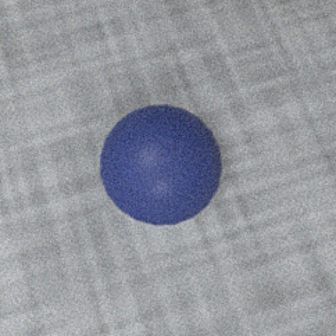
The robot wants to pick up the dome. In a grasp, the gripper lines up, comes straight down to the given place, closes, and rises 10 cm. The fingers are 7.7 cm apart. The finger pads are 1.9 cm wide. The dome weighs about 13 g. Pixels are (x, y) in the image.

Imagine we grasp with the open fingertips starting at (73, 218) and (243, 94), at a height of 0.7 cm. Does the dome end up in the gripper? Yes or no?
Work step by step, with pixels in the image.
Way in: clear.
The fingers overlap it by 1.6 cm from their tips.
Width at the pads: 4.1 cm
Once gripped, the pads press on it about 20° from head-on.
Weight: about 13 g
Center of mass: (161, 157), 0.2 cm horizontally from the middle of where it's gripped
The pads can hold that.
Answer: Yes
